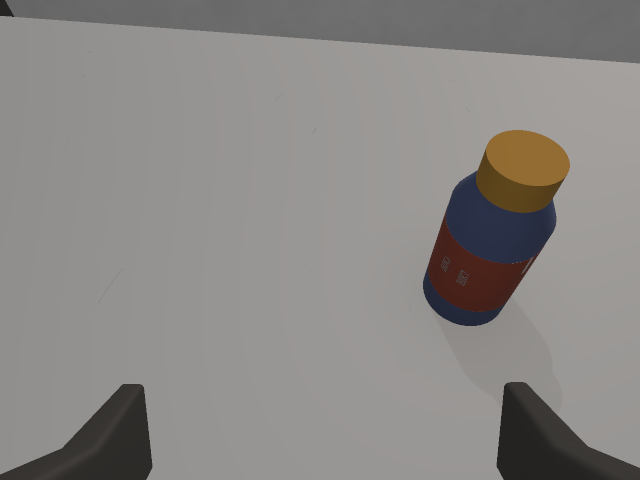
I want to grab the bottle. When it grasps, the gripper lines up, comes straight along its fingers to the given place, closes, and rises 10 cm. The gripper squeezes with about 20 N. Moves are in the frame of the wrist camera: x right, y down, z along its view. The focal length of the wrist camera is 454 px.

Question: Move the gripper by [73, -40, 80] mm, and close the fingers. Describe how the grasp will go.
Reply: It's held firmly, and lifts cleanly.

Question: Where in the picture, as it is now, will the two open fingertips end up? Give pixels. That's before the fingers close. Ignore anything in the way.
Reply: [410, 242] and [605, 241]
